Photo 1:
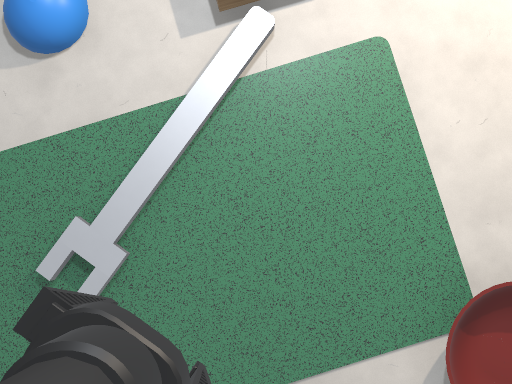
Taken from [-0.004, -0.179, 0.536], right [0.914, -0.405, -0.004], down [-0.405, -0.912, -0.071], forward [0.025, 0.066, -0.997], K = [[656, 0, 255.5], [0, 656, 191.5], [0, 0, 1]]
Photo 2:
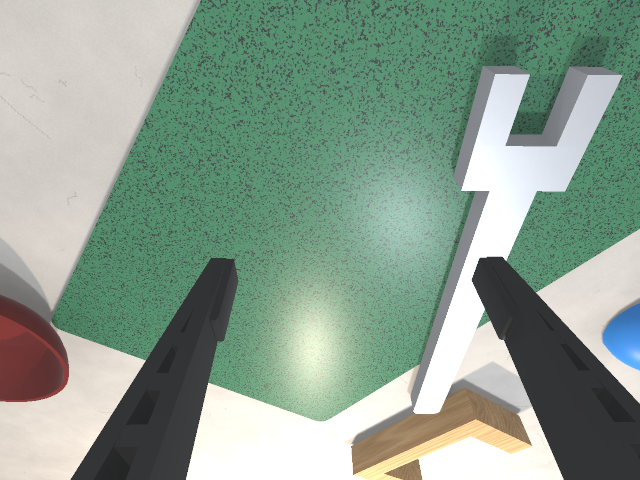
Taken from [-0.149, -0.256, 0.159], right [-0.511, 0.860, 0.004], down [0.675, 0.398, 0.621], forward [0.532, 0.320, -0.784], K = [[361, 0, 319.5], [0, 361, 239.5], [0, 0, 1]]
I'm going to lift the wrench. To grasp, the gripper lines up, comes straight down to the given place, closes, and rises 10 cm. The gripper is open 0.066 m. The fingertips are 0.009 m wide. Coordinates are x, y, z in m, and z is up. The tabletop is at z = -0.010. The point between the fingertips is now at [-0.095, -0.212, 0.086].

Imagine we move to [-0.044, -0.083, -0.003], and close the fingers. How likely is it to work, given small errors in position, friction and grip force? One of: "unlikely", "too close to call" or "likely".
likely

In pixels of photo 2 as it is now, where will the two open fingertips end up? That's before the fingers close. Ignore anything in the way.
[412, 299] and [512, 299]

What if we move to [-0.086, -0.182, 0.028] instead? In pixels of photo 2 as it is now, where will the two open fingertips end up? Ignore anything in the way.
[315, 218] and [463, 217]

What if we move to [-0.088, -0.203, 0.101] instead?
[248, 337] and [499, 336]

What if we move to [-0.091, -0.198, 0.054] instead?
[281, 230] and [462, 229]

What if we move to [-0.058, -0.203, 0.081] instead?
[219, 336] and [408, 335]

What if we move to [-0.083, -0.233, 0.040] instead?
[193, 186] and [369, 185]

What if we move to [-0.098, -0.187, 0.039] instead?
[318, 205] and [484, 204]
